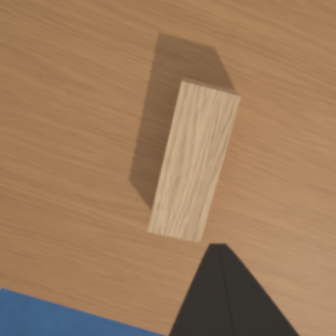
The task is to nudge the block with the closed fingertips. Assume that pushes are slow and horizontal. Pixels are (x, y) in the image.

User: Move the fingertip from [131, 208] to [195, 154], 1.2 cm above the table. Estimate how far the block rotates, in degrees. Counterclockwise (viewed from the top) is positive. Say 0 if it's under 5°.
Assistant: 14
